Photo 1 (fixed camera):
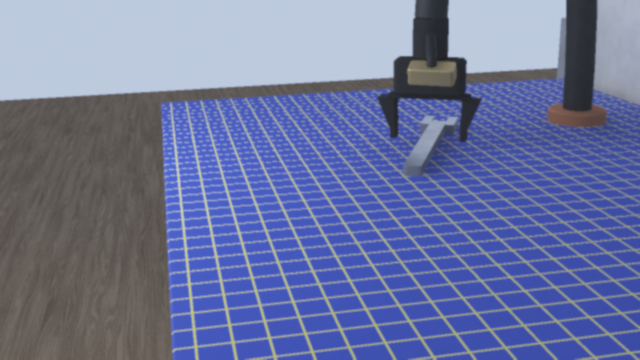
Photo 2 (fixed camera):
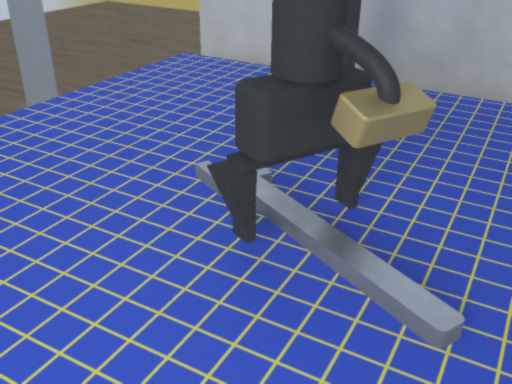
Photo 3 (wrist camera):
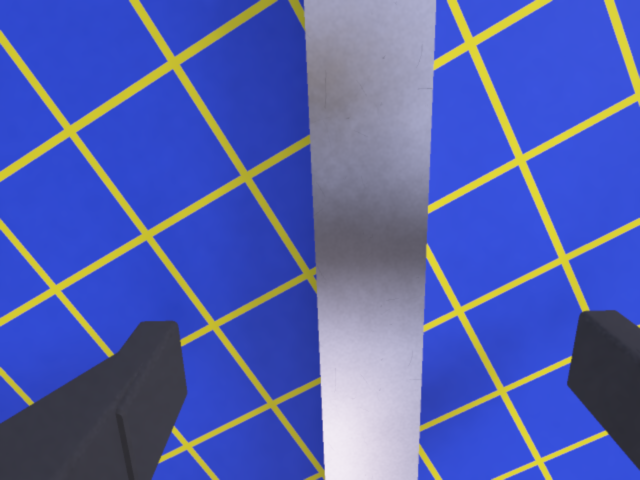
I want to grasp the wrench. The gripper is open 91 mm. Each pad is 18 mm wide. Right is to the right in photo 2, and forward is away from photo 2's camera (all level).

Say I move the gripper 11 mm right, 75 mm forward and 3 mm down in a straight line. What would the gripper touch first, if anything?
The wrench
